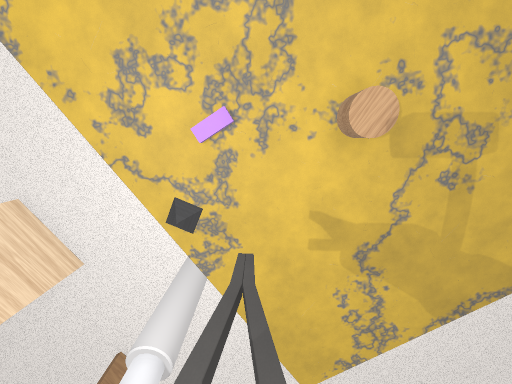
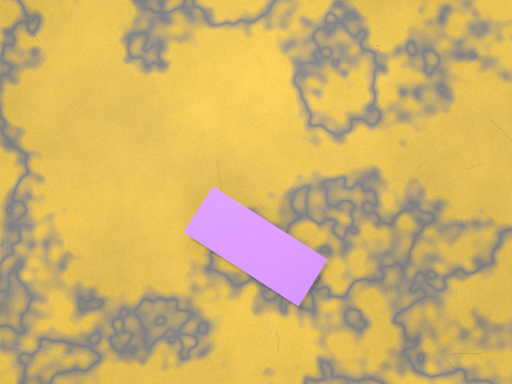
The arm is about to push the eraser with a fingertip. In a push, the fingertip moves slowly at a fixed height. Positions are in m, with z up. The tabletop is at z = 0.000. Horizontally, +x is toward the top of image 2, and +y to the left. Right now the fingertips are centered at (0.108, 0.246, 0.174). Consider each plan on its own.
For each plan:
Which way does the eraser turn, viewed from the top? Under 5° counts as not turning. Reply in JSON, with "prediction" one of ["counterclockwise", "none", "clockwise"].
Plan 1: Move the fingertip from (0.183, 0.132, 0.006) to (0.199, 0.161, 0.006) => {"prediction": "none"}
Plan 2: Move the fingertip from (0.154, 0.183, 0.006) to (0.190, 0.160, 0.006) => {"prediction": "counterclockwise"}
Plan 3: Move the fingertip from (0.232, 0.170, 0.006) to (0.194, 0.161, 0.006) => {"prediction": "clockwise"}
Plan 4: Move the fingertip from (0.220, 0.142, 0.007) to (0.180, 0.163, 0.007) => {"prediction": "clockwise"}
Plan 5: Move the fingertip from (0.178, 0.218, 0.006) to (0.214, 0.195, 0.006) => {"prediction": "clockwise"}
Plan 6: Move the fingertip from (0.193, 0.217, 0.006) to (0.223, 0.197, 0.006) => {"prediction": "clockwise"}
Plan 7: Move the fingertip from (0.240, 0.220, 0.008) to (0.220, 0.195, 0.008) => {"prediction": "none"}
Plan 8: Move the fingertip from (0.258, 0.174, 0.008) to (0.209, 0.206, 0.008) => {"prediction": "counterclockwise"}
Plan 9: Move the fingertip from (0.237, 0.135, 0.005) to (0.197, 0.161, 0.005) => {"prediction": "clockwise"}
